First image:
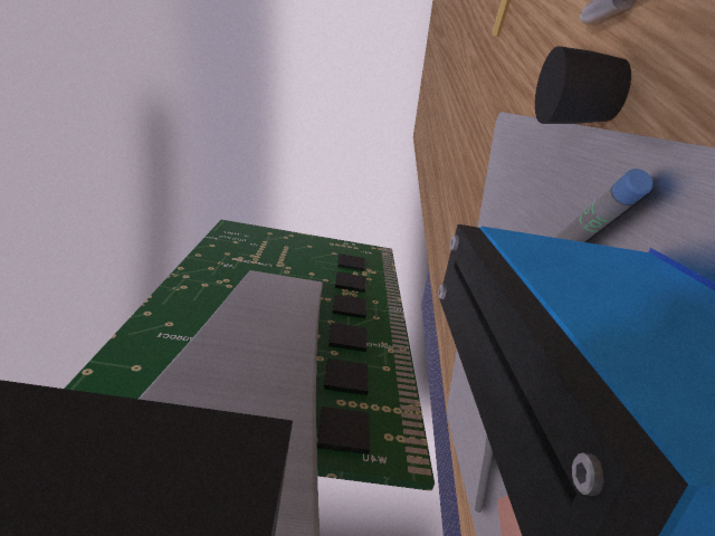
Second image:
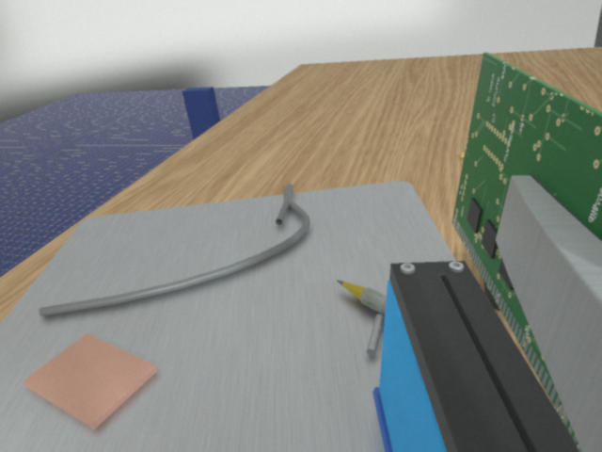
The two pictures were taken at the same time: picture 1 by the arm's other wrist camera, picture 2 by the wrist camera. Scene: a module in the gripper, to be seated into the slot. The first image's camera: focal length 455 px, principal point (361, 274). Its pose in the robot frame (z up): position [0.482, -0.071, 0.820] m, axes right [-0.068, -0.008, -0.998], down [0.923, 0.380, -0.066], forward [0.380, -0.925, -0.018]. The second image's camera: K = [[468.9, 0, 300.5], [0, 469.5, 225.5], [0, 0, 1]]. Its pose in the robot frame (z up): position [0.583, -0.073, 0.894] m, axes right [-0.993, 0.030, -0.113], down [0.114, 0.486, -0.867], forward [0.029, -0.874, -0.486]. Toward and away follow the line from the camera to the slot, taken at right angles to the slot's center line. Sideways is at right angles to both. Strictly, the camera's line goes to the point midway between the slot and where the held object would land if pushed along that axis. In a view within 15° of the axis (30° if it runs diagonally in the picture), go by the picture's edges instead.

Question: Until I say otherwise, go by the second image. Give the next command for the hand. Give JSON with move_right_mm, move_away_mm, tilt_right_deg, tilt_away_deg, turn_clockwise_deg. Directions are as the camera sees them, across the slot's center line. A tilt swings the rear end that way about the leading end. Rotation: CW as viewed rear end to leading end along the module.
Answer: {"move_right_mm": 0.2, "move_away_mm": -0.1, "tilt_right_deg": -2, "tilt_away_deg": 0, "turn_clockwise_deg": -2}
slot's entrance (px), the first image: (489, 334)
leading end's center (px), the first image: (404, 322)
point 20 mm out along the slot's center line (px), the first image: (410, 322)
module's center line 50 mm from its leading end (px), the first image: (199, 289)
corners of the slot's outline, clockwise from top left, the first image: (456, 263), (569, 483), (564, 493), (454, 268)
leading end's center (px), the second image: (504, 313)
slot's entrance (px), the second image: (491, 371)
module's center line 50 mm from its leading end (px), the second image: (554, 134)
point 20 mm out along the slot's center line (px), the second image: (504, 317)
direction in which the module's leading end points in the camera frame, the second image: [0.00, 0.86, 0.50]
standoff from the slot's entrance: 21 mm
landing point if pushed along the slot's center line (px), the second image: (490, 370)
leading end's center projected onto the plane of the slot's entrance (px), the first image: (489, 334)

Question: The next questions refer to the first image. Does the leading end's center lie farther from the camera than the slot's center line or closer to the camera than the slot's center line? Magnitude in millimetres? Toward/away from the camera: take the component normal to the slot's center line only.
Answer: 0 mm
